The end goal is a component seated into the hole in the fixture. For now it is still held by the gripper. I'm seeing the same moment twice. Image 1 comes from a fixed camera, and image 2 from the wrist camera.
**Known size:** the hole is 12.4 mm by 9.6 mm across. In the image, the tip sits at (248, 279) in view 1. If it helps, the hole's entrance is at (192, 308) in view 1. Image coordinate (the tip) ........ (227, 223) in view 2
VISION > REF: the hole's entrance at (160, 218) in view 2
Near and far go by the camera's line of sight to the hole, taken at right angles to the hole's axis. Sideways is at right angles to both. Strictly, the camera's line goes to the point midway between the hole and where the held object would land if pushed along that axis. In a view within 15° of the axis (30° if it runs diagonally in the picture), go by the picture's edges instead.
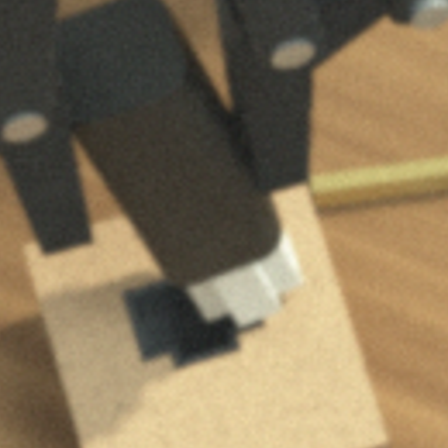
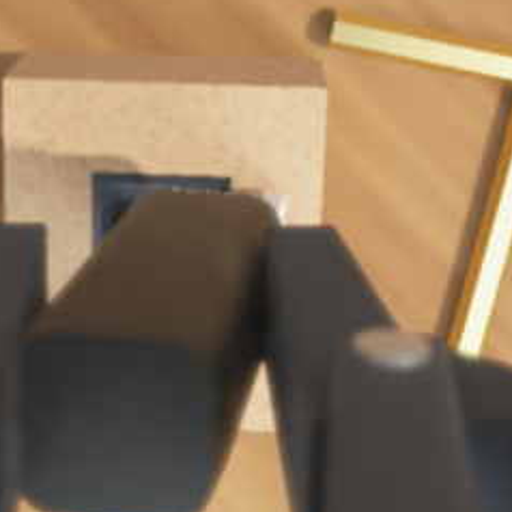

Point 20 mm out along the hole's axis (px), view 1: (166, 231)
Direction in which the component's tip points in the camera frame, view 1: [0.11, 0.43, 0.90]
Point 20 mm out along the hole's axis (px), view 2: (146, 278)
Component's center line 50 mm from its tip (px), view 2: (128, 399)
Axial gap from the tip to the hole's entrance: 2 mm
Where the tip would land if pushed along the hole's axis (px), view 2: (228, 217)
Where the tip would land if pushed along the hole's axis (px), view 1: (251, 287)
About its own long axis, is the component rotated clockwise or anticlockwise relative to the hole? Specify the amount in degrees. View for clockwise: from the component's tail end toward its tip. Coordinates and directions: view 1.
0 deg
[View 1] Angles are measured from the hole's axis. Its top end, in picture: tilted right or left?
left
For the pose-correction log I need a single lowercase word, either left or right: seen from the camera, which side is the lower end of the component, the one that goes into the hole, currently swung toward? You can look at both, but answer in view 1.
right
